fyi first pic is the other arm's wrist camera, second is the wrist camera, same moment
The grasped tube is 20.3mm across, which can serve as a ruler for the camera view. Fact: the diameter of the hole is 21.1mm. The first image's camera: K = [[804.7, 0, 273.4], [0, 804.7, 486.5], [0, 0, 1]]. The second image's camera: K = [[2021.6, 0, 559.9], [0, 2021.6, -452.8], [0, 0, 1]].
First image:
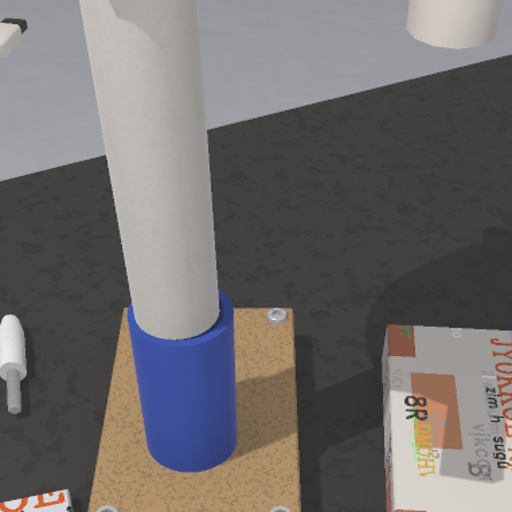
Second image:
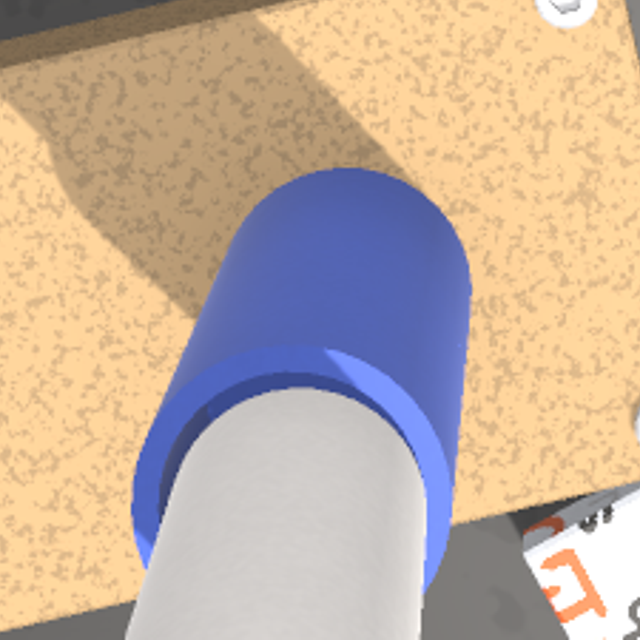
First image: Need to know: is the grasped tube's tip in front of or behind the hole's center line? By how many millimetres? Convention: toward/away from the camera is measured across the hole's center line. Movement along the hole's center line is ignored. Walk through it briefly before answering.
The first image: tip at (177, 311), hole at (180, 311)
The second image: tip at (298, 515), hole at (291, 504)
Let g be the gap along the axis, d the offset away from the first image's camera, and s the offset to the right in the first image
s ≈ -0.8 mm
In the first image it looks 0.1 mm out along the axis: 0.79 g + 0.61 d = 0.1
In the second image it looks 0.8 mm across the axis (right is positive): -0.82 d - 0.57 s = 0.8
Solving: g = 0.5 mm, d = -0.4 mm
Final answer: in front, 0.4 mm

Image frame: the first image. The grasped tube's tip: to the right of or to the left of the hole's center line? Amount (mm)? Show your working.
Tip at (177, 311), hole at (180, 311)
Gap along the axis ≈ 0.5 mm
Pushed straight in, it lands at (177, 312)
Its miss has a component of 3.5 px to the left
Scale that way ≈ 4.2 px/mm
Offset = 3.5 / 4.2 = 0.8 mm
Final answer: left, 0.8 mm

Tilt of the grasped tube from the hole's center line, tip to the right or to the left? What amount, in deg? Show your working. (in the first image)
Tip at (177, 311)
50 mm back along its center line: (151, 102)
If it were straight, that would be at (156, 99)
The difference has a component of 5.3 px to the left
At about 5.28 px/mm, that's 5.3 / 5.28 = 1.0 mm
Its rear end leans asin(1.0 / 50) = 1° that way, so its tip points to the right
Final answer: right, 1 degree

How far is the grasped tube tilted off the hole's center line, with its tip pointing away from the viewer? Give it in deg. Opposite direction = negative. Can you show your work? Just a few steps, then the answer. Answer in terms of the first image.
If it were straight, the grasped tube would be seen about 52° from end-on
It's seen about 51° from end-on
Its rear end leans 52 - 51 = 1° toward the viewer, so its tip points away from the viewer
Final answer: 1
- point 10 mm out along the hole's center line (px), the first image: (177, 276)
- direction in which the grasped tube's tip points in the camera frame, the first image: [0.00, 0.62, 0.78]
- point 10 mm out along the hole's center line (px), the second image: (274, 569)
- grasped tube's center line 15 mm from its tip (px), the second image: (279, 620)
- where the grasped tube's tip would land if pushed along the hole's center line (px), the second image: (299, 512)

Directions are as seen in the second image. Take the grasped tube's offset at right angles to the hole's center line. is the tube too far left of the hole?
no
